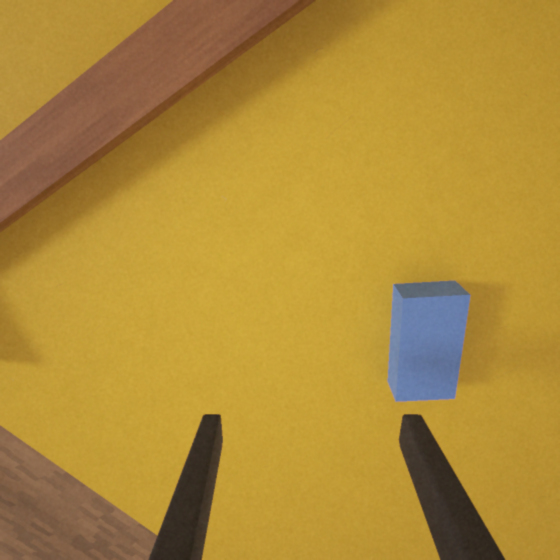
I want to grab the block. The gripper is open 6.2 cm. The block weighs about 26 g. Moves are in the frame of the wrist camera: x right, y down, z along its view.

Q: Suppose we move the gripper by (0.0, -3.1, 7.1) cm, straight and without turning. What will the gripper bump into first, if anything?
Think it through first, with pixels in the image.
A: Path of the gripper's tip: (311, 427) to (300, 318)
Height above the table: 6.9 cm to -0.8 cm
After 7.0 cm, a finger hits the table at (362, 316).
Answer: The table
